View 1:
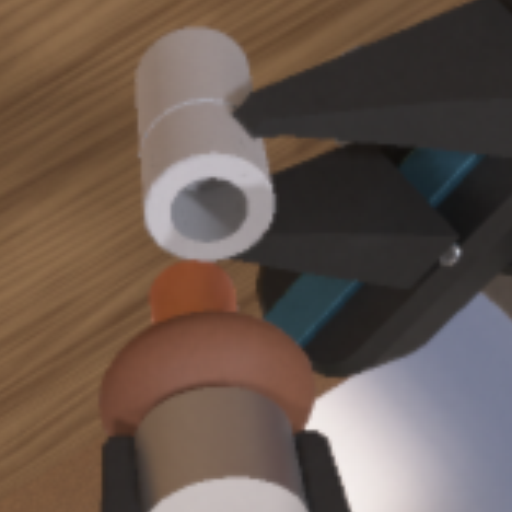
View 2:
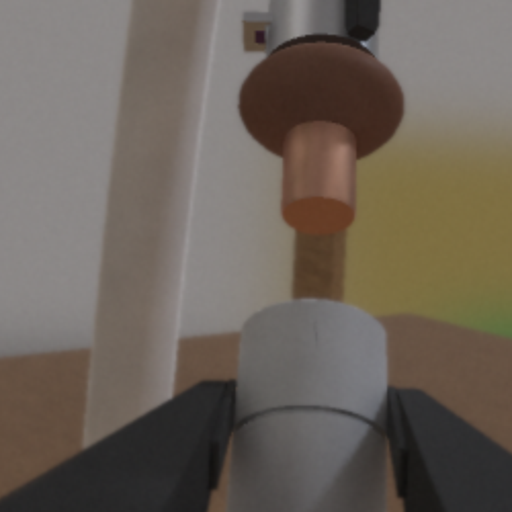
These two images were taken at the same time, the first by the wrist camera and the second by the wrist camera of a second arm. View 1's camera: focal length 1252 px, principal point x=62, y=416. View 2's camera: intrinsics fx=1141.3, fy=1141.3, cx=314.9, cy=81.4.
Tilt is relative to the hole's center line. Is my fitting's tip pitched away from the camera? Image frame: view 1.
No.
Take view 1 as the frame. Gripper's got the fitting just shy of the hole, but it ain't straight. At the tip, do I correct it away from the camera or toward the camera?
Away
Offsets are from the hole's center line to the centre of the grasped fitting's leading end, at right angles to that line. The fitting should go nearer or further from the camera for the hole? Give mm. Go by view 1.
Further, 3.1 mm.
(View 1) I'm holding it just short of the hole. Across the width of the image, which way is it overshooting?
To the left.
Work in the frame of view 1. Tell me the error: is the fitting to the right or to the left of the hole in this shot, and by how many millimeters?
To the left, 3.8 millimeters
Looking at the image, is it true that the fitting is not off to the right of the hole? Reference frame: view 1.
Yes
